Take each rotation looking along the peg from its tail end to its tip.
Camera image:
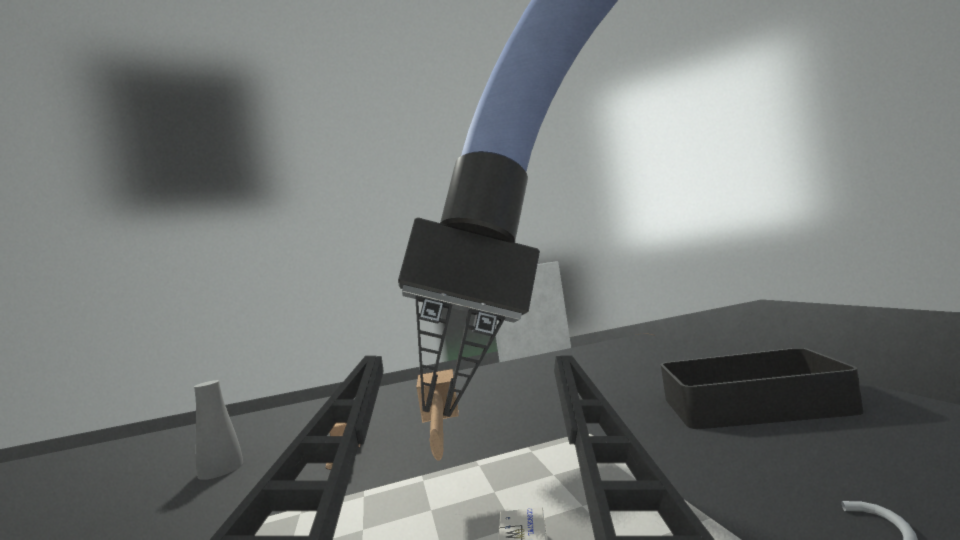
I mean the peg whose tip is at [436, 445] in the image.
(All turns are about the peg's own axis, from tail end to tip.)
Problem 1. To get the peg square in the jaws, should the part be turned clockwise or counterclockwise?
counterclockwise
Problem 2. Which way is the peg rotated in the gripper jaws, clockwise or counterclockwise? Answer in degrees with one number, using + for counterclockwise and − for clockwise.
-22.9
